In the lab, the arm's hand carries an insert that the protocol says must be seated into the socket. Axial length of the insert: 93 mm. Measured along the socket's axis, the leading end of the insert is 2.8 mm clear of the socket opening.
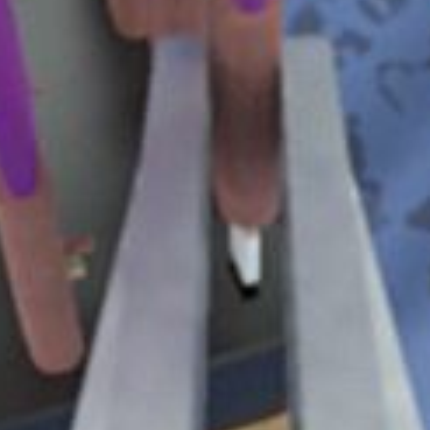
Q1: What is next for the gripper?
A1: It's lined up and straight, so slide it straight in.
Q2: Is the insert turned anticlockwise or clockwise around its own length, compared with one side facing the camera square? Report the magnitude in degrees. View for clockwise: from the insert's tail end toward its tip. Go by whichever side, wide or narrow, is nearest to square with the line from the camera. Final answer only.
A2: anticlockwise, 19.7°
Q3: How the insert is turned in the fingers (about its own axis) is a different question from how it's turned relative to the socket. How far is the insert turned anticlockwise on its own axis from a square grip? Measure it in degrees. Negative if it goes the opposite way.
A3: +19.6
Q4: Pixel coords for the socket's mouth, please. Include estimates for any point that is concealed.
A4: (244, 278)
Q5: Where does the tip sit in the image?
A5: (244, 265)
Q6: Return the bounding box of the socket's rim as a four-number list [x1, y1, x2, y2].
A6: [228, 256, 261, 300]
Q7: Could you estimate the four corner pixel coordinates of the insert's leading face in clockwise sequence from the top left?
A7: (231, 250), (243, 246), (258, 280), (245, 284)
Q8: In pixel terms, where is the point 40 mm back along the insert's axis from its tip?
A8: (243, 34)
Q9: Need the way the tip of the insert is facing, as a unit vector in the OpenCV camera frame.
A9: [-0.02, 0.70, 0.72]
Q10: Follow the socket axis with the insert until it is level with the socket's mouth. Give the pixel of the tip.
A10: (244, 278)
